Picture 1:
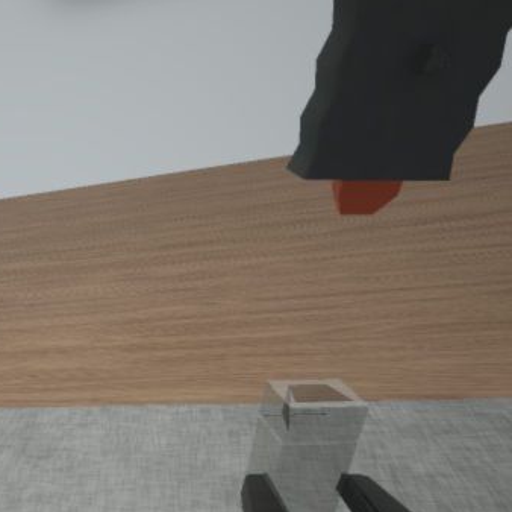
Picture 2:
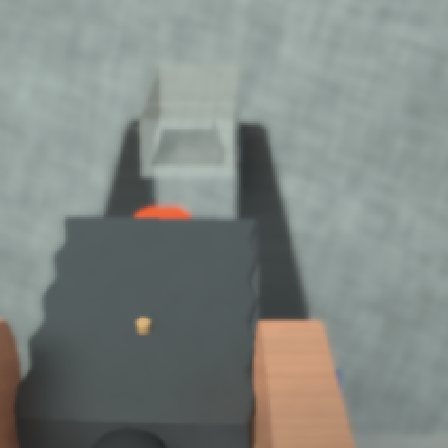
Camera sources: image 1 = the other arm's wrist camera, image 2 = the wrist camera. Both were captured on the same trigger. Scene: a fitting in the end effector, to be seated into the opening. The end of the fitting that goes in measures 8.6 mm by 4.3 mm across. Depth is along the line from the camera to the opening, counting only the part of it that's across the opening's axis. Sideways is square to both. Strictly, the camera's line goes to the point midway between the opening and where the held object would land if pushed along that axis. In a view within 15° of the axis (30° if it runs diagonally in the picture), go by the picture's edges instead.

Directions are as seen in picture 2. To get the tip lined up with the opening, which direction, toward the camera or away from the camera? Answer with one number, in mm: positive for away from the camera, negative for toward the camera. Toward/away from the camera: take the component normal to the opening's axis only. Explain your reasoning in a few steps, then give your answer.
Picture 2: tip at (165, 216), opening at (187, 148)
Picture 1: tip at (351, 212), opening at (316, 393)
Let g be the gap along the axis, d the offset away from picture 2's camera, and s the offset to the right in picture 2
s ≈ -0.8 mm
In picture 2 it looks 7.9 mm out along the axis: 0.34 g + 0.94 d + 0.01 s = 7.9
In picture 1 it looks 27.5 mm out along the axis: 0.88 g - 0.44 d + 0.18 s = 27.5
Solving: g = 30.2 mm, d = -2.5 mm
Answer: 2.5
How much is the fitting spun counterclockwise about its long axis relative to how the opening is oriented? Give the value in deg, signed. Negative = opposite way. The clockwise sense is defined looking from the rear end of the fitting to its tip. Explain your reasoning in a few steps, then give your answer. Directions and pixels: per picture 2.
Across its tip, its midline runs from (144, 215) to (186, 216)
Matched to the opening, that would run from (144, 216) to (186, 216)
So it's rolled about 1° clockwise
Answer: -1
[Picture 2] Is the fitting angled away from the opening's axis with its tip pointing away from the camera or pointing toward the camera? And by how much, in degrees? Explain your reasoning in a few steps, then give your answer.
Tip at (165, 216)
30 mm back along its center line: (140, 386)
If it were straight, that would be at (134, 350)
The difference has a component of 35.0 px away from the camera
At about 9.6 px/mm, that's 35.0 / 9.6 = 3.6 mm
Its rear end leans asin(3.6 / 30) = 7° that way, so its tip points toward the camera
Answer: Toward, 7°
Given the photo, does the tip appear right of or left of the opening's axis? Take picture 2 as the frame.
Left
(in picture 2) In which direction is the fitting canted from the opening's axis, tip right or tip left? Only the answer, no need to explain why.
Left
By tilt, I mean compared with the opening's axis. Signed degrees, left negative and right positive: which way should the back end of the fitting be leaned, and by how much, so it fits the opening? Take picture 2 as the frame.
-2°
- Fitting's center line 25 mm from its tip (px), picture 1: (420, 20)
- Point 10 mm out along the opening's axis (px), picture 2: (181, 174)
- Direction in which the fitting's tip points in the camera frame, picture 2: [0.04, -0.48, 0.88]
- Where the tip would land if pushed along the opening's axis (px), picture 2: (185, 130)
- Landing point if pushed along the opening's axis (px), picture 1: (306, 384)
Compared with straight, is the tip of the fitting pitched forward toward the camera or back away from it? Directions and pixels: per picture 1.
The tip is pitched back away from the camera.
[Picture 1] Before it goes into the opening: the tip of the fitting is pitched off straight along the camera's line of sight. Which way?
Away from the lens
